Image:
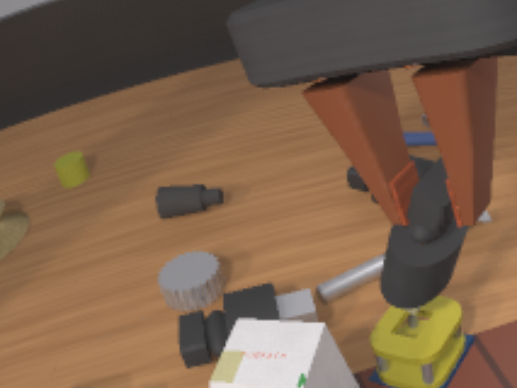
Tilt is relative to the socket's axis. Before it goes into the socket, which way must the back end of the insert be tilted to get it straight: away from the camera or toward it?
The back end must be tilted 13.0° away from the camera.

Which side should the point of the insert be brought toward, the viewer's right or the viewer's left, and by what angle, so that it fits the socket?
The viewer's right, 15.9°

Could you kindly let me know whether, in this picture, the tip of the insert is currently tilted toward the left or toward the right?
The tip is tilted toward the left.

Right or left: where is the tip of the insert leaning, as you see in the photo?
left
